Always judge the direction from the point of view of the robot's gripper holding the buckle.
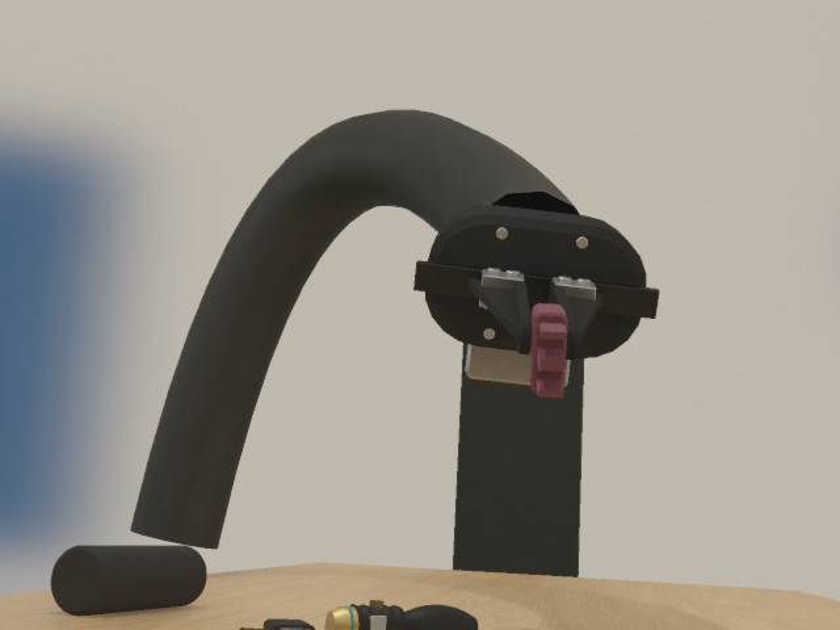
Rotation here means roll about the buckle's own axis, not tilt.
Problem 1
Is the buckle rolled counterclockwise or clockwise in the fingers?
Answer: clockwise
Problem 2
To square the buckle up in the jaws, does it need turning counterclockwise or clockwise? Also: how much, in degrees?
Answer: 4.4° counterclockwise
